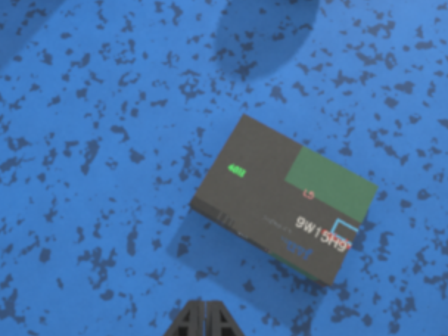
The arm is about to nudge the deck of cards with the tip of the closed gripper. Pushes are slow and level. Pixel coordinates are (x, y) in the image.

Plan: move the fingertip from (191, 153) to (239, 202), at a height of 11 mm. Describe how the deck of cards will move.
It slides, and turns counterclockwise by about 25° (seen from above).
